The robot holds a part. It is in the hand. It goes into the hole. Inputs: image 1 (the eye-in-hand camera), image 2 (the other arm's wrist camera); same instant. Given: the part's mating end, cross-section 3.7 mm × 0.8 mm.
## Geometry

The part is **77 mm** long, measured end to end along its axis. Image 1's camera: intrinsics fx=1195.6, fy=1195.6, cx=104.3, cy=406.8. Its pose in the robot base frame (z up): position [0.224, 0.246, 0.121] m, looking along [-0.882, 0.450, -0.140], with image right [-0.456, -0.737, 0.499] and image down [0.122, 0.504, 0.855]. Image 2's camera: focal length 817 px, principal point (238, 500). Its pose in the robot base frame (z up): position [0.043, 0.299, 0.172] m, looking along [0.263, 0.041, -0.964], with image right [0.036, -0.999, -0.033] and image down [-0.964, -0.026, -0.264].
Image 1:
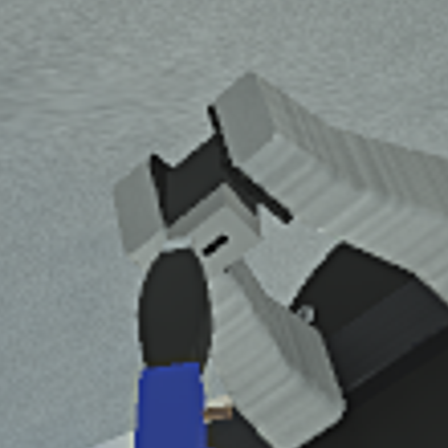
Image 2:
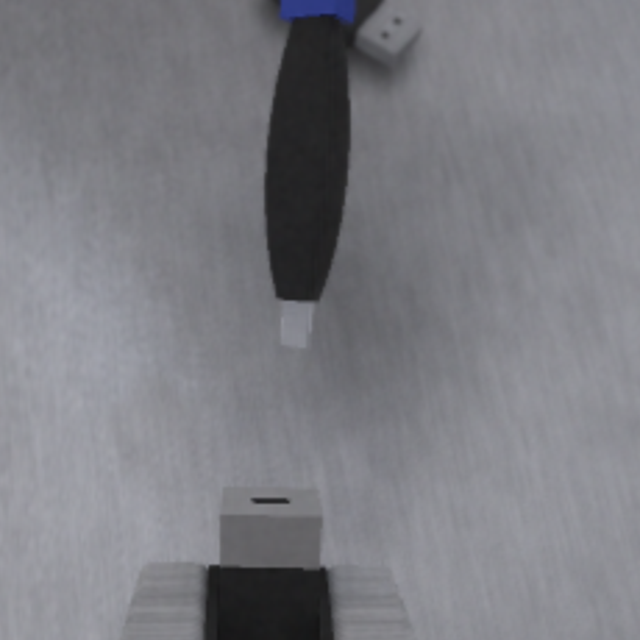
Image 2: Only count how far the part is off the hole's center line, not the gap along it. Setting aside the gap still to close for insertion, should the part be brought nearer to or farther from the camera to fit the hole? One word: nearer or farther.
nearer
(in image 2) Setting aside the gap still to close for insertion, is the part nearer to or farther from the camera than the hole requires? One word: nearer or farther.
farther
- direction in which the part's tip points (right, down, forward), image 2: [-0.05, 0.94, 0.33]
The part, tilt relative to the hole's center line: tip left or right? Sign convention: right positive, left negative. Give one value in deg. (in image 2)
-1.5
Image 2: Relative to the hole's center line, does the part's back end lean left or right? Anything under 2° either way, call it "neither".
neither
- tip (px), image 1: (178, 241)
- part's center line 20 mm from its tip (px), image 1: (175, 321)
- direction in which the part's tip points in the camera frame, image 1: [0.07, -0.57, 0.82]
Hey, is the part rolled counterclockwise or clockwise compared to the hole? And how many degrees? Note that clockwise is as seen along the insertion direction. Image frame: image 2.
Unclear from this view: somewhere between 52.0° clockwise and 12.0° clockwise. A closer look or another angle would help.
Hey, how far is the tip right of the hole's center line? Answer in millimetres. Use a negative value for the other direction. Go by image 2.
2.0
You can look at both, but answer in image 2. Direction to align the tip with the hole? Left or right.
left
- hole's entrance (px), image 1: (214, 245)
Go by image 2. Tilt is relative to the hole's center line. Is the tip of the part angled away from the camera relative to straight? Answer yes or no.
no
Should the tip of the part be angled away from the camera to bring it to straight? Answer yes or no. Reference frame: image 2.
yes
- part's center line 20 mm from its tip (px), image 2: (307, 154)
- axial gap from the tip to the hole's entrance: 14.6 mm
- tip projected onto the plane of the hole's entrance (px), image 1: (177, 185)
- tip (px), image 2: (294, 346)
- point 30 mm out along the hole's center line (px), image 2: (280, 207)
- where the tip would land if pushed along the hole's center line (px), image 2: (289, 466)
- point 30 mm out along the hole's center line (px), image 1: (222, 374)
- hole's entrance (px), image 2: (270, 500)
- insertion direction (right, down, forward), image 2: [-0.02, 0.92, 0.39]
